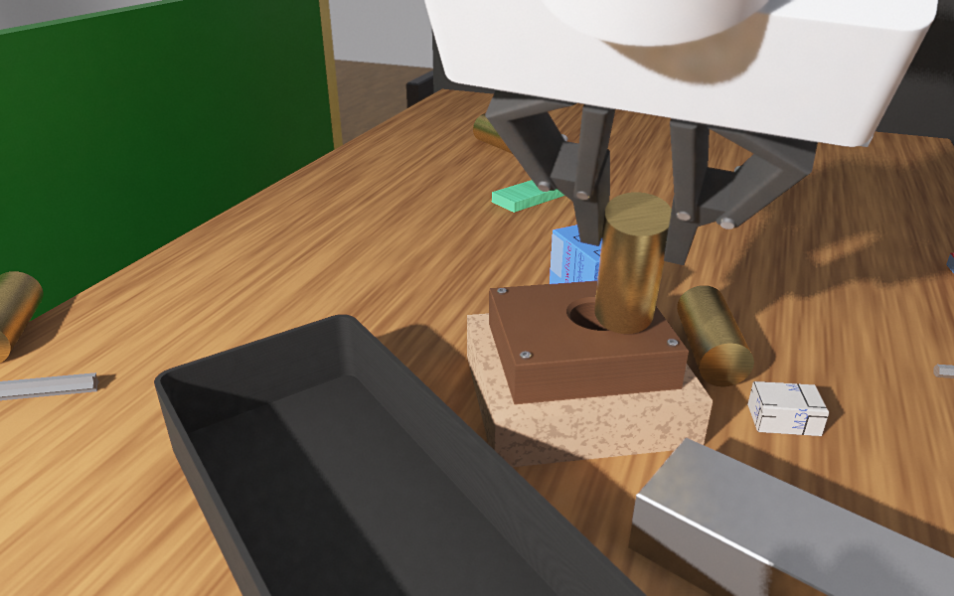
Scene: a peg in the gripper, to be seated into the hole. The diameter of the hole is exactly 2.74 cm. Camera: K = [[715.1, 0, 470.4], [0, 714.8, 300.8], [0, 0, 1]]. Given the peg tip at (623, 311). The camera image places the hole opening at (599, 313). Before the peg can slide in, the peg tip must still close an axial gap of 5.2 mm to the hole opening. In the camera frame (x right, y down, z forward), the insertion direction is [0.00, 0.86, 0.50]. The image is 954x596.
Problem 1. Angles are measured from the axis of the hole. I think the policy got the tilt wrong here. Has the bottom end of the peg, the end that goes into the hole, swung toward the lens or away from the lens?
away

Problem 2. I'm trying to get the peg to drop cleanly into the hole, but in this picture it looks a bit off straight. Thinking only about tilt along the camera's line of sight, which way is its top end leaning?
Toward the camera

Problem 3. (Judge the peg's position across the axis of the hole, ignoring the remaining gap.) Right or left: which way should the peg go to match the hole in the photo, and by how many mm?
Left, 11.2 mm

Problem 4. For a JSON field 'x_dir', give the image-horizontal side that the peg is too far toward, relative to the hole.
right

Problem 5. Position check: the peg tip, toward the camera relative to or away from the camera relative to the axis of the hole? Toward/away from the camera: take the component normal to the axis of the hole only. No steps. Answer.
Toward

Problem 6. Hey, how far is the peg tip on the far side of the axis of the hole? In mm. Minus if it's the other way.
-4.8

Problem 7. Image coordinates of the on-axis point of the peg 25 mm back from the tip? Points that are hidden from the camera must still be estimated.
(629, 273)

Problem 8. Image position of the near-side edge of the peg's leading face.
(621, 333)

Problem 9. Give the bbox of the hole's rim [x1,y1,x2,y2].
[570, 298, 628, 328]

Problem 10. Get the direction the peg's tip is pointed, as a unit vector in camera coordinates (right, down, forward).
[0.06, 0.67, 0.74]

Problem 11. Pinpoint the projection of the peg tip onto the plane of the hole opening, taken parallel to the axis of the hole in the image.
(622, 321)

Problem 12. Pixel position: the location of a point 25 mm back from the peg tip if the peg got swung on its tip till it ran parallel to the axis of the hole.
(629, 263)

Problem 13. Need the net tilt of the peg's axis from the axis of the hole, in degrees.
18
